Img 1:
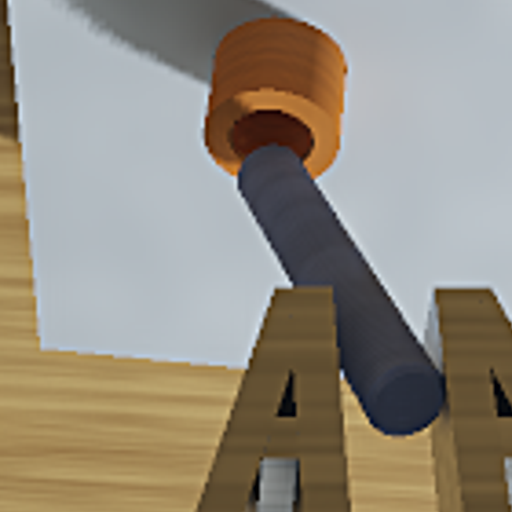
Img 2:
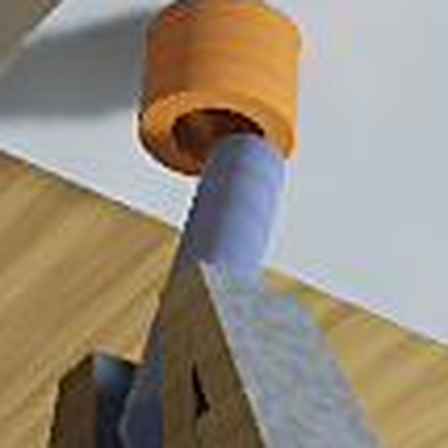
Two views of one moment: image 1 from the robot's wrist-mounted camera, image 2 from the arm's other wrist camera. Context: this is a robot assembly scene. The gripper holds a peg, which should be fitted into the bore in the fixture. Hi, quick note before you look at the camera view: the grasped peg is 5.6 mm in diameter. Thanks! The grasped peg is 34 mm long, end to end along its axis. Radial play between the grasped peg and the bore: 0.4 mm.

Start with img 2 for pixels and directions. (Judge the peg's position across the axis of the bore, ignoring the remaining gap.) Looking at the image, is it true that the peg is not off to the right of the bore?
No

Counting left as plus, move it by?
2.3 mm

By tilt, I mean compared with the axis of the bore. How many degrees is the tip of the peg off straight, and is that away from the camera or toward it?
27.6°, away from the camera

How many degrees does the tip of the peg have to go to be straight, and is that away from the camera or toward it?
27.6°, toward the camera

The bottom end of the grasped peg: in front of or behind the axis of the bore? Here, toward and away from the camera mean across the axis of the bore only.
Behind

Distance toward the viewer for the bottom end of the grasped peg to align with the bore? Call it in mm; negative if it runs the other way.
1.5

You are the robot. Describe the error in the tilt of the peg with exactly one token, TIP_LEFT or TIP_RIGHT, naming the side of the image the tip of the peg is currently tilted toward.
TIP_RIGHT

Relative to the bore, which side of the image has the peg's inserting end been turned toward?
Right
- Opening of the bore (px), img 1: (271, 139)
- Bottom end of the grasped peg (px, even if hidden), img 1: (268, 173)
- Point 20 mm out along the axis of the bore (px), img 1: (247, 332)
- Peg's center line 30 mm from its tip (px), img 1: (387, 368)
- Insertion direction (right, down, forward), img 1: [0.13, -0.68, 0.72]
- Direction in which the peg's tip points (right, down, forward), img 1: [-0.21, -0.39, 0.90]
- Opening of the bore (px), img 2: (216, 136)
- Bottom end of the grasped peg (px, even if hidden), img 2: (246, 165)
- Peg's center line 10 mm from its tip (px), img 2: (226, 233)
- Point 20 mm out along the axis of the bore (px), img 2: (195, 384)
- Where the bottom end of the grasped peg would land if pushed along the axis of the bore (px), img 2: (247, 151)
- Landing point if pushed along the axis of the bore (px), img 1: (270, 162)

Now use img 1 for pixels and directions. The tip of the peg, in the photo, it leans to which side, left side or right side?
left

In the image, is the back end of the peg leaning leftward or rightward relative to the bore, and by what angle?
Rightward, 18.4°

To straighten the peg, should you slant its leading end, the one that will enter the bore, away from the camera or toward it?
toward

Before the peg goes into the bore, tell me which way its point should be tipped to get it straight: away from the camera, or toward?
Toward
